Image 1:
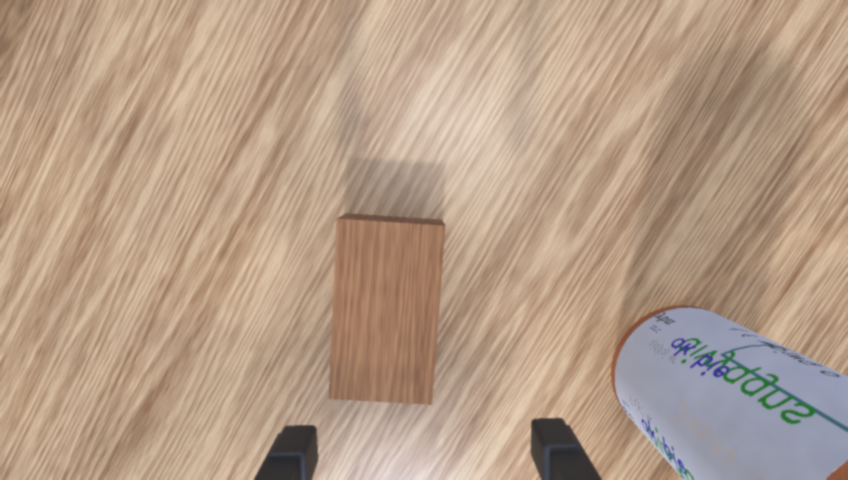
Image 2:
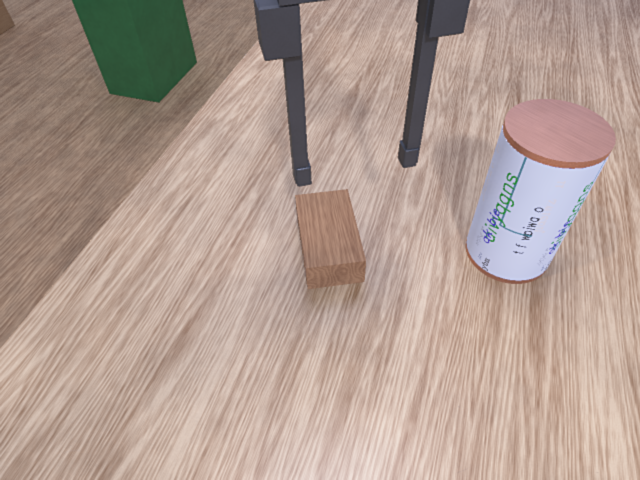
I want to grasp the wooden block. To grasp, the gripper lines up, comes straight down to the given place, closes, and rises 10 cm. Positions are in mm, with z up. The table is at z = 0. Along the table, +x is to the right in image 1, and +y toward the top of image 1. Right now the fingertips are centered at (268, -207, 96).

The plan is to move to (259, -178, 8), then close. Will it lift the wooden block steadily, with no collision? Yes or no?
Yes

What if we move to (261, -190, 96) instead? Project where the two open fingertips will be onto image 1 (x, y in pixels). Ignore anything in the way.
(293, 388) and (509, 381)

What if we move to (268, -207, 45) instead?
(344, 372) and (500, 368)

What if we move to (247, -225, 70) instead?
(274, 451) and (452, 446)

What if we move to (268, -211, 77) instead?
(329, 423) and (517, 417)

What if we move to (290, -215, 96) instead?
(395, 467) and (605, 460)

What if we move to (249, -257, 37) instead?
(305, 477) and (451, 473)
